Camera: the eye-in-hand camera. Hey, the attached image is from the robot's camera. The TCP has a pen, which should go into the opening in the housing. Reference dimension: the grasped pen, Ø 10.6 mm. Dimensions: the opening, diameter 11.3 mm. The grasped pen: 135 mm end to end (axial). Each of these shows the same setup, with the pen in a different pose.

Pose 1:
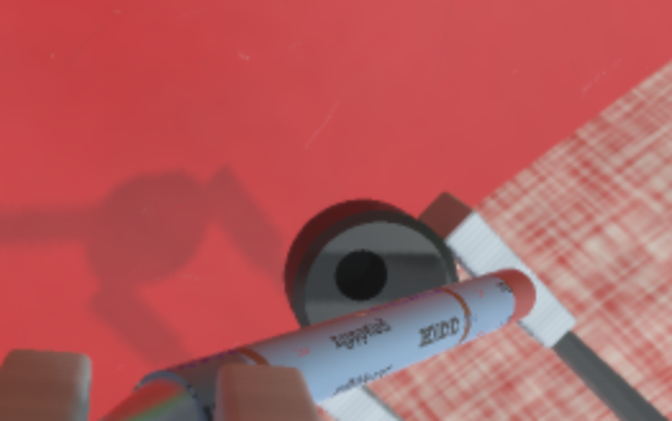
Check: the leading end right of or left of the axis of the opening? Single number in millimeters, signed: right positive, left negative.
+25
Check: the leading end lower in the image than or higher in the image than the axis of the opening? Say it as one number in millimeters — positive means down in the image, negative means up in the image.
-1
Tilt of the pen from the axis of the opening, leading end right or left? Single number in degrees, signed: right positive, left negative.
+34.4
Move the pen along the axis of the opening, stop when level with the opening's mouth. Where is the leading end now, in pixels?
(479,273)
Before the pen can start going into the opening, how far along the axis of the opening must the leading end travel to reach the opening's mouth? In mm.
Unclear from nearly end-on: about 21 to 47 mm. A look from the side would settle it.

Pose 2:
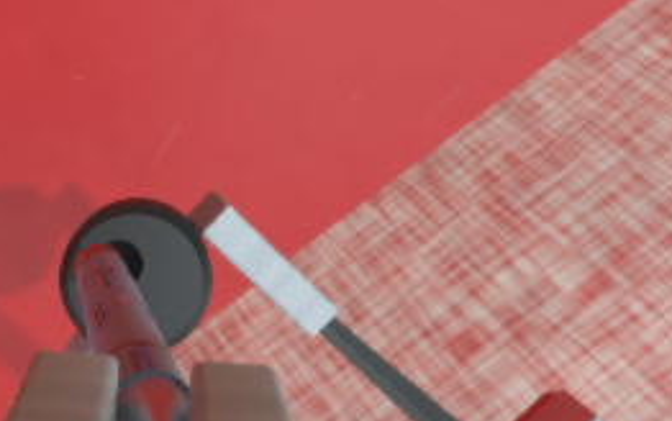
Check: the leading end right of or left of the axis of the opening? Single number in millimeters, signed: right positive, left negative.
-3
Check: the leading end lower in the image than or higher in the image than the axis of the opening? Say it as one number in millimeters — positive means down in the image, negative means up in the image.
-2
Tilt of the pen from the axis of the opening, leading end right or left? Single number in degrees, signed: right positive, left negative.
-6.4
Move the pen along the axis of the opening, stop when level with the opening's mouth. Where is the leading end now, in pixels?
(105,255)
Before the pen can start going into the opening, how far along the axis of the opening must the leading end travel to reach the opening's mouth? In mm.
Unclear from nearly end-on: about 20 to 48 mm. A look from the side would settle it.

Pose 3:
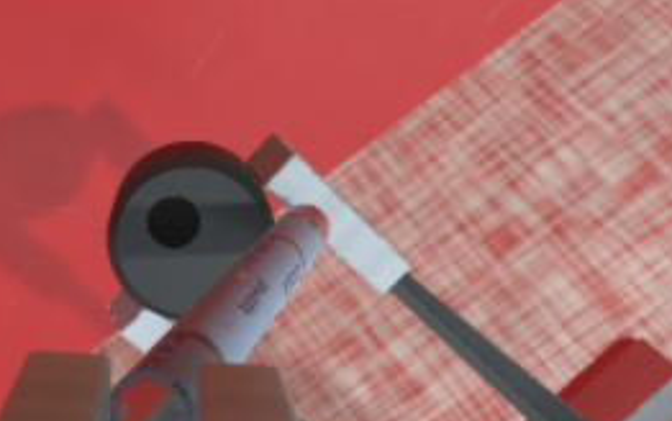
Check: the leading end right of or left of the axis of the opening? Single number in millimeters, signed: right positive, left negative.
+27
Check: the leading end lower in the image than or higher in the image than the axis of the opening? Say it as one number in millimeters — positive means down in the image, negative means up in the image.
+1
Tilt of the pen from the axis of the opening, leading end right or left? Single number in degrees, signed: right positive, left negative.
+14.4
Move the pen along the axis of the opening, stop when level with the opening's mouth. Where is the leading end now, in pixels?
(304,225)
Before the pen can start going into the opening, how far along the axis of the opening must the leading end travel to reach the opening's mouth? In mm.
Unclear from nearly end-on: about 0 to 25 mm. A look from the side would settle it.

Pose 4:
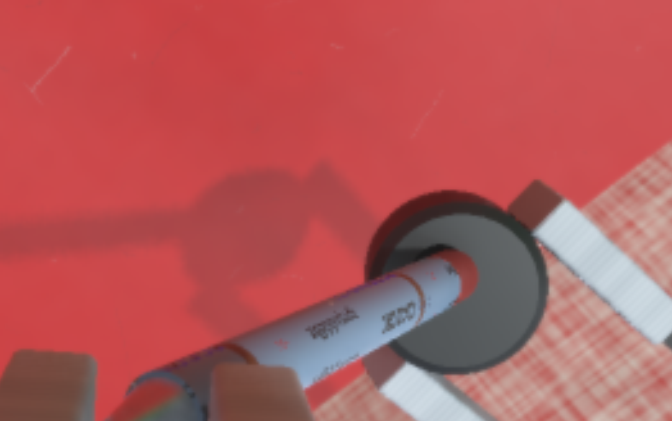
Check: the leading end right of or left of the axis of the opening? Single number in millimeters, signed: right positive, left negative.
+2
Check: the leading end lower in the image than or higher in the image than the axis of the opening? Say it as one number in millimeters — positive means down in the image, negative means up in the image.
0
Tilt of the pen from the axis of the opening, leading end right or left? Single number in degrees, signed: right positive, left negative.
+21.8
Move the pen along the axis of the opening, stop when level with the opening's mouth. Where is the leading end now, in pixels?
(451,272)
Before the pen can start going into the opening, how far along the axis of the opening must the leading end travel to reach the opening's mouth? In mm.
Unclear from nearly end-on: about 0 to 26 mm. A look from the side would settle it.

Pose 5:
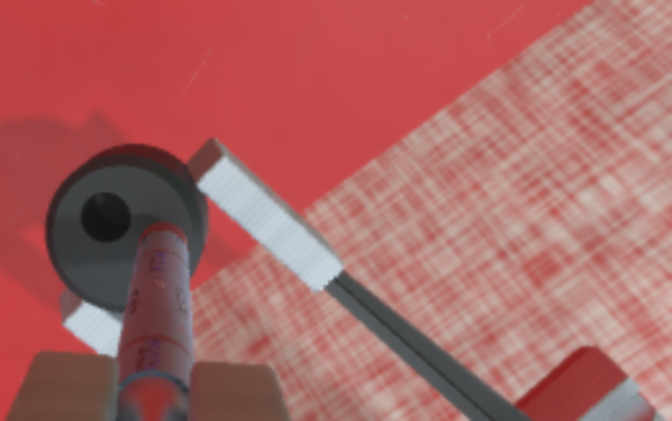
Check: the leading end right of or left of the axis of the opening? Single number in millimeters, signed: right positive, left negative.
+14
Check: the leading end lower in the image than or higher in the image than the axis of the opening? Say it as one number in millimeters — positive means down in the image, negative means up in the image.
+4
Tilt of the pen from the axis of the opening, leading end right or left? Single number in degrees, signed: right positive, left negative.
-4.8
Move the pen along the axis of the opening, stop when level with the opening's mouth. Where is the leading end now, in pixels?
(168,235)
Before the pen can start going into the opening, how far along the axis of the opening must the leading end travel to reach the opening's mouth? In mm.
Unclear from nearly end-on: about 9 to 36 mm. A look from the side would settle it.

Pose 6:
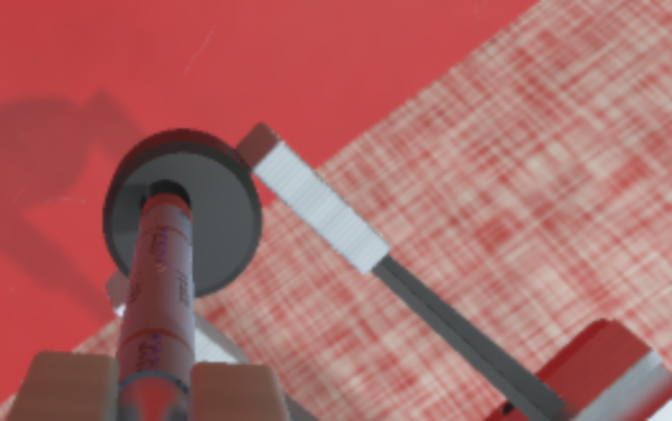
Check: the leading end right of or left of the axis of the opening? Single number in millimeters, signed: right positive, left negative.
0
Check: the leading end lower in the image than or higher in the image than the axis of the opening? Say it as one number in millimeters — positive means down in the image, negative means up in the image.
0
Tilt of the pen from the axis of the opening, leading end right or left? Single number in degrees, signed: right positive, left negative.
+0.1
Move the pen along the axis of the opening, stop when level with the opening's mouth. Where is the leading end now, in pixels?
(166,205)
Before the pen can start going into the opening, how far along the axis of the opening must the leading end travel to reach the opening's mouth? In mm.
Unclear from nearly end-on: about 10 to 37 mm. A look from the side would settle it.

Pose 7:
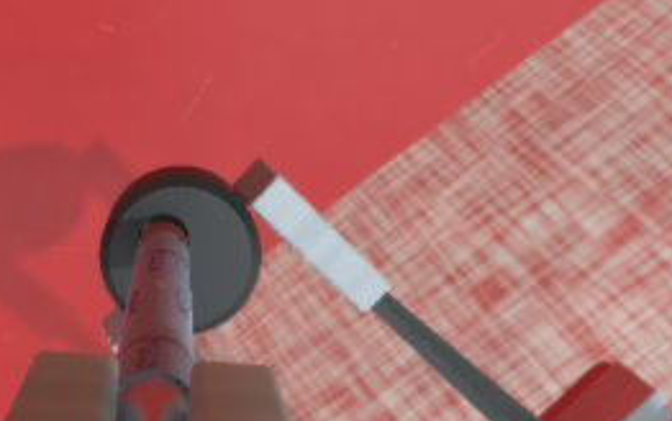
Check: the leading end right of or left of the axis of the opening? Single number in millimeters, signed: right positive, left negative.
0
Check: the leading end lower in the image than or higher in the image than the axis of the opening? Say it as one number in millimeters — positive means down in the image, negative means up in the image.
0
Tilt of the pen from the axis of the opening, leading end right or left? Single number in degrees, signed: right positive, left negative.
0.0
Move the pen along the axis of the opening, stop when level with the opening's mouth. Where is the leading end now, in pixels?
(163,239)
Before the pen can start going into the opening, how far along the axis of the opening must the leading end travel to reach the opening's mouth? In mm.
Unclear from nearly end-on: about 6 to 32 mm. A look from the side would settle it.

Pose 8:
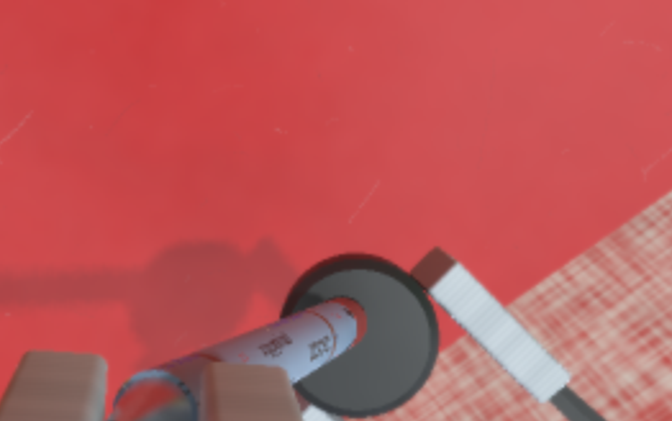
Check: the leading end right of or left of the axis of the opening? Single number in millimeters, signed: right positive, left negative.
0
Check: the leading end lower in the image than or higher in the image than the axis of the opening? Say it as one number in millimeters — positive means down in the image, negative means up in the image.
-2
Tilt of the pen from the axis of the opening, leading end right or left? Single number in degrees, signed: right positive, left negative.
+11.4
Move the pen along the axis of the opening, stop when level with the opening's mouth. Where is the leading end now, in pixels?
(341,314)
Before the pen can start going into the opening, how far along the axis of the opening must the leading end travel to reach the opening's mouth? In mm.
Unclear from nearly end-on: about 13 to 40 mm. A look from the side would settle it.
